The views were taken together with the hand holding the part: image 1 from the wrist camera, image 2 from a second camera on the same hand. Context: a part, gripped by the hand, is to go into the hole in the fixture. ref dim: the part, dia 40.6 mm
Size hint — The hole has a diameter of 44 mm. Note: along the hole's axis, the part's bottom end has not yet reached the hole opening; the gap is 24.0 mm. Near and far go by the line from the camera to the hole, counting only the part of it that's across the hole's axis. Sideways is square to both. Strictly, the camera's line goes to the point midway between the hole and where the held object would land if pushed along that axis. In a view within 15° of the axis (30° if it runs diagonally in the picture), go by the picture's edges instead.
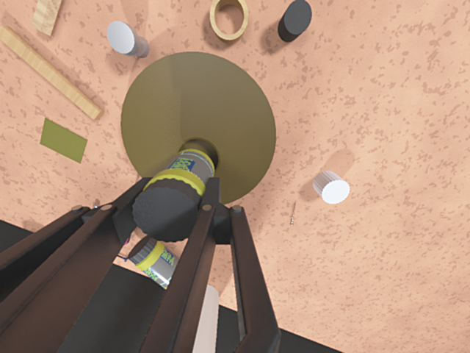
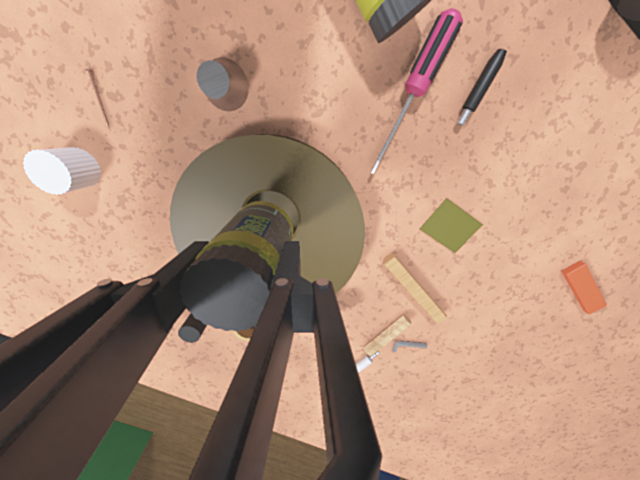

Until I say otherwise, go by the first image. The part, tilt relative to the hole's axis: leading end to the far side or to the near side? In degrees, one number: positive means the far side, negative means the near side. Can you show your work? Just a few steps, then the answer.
If it were straight, the part would be seen about 26° from end-on
It's seen about 24° from end-on
Its tail end leans 26 - 24 = 2° to the near side, so its leading end points to the far side
Answer: 2
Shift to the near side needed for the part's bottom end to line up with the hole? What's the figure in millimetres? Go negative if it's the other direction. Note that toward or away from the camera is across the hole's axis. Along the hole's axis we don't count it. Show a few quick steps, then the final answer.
The first image: leading end at (193, 169), hole at (197, 159)
The second image: leading end at (264, 228), hole at (270, 218)
Let g be the gap along the axis, d the offset away from the first image's camera, and s the offset to the right in the first image
s ≈ 0.7 mm
In the first image it looks 10.3 mm out along the axis: 0.38 g + 0.93 d = 10.3
In the second image it looks 8.0 mm out along the axis: 0.38 g - 0.92 d - 0.02 s = 8.0
Solving: g = 24.1 mm, d = 1.2 mm
Answer: 1.2
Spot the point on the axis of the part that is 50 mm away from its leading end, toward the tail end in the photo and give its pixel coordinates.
(178, 195)
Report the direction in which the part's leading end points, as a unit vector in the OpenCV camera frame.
[-0.01, -0.40, 0.92]
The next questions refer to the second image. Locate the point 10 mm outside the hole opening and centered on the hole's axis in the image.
(268, 223)
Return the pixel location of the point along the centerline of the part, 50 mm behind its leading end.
(243, 266)
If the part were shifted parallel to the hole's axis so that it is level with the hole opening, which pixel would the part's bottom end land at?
(270, 217)
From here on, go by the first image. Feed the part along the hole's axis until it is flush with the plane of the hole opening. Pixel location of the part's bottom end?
(197, 160)
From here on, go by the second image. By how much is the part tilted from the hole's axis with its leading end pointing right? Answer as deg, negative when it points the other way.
0
